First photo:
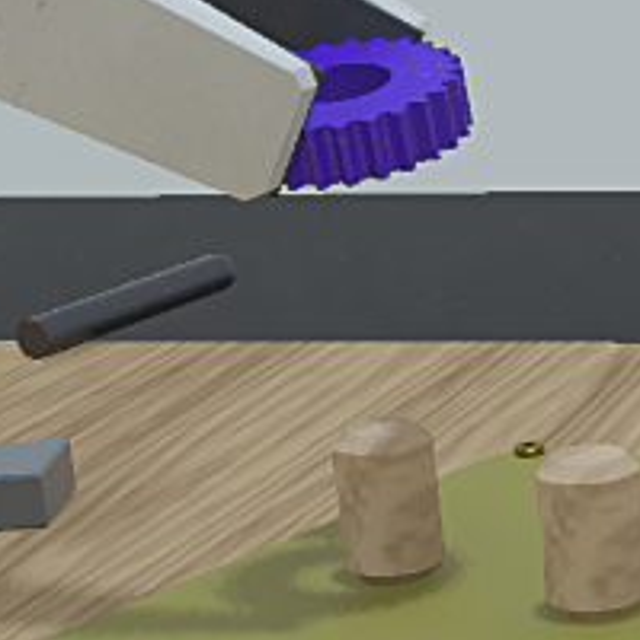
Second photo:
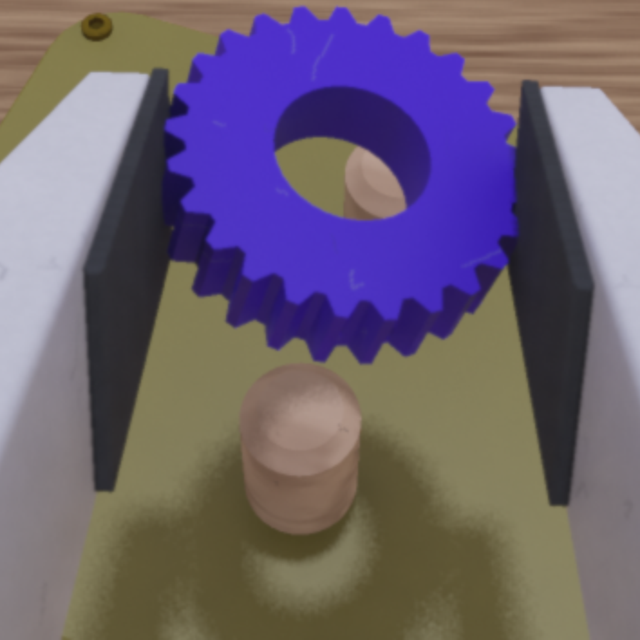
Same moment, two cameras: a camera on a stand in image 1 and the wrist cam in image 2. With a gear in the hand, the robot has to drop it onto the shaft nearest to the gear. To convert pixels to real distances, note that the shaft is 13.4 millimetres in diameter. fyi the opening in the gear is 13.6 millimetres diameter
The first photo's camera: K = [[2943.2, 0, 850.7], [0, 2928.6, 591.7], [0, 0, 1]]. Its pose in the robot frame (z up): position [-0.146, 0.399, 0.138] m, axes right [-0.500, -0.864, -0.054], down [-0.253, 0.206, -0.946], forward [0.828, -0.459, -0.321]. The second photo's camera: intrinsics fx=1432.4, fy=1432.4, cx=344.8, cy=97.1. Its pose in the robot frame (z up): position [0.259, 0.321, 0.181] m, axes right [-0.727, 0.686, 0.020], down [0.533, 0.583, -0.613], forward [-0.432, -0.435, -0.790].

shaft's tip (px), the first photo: (380, 426)
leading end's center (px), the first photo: (350, 140)
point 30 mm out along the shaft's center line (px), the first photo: (356, 203)
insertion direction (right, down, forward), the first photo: [0.05, 0.95, 0.32]
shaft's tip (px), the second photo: (300, 409)
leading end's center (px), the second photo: (331, 201)
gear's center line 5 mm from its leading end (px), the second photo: (345, 169)
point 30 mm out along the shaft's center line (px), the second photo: (298, 266)
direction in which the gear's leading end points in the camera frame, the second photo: [-0.24, 0.59, 0.77]
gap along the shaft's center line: 39 mm
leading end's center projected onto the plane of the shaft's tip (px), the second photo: (327, 397)
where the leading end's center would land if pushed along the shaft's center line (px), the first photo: (382, 432)
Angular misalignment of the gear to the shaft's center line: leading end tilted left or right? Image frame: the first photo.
right
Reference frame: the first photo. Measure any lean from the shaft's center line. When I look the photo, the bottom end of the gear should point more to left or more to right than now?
left
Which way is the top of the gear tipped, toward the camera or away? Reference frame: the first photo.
toward
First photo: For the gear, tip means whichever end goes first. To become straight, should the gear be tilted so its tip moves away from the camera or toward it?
It should be tilted so its tip moves toward the camera.
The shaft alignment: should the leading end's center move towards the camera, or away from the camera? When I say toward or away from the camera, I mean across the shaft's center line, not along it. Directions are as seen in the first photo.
away
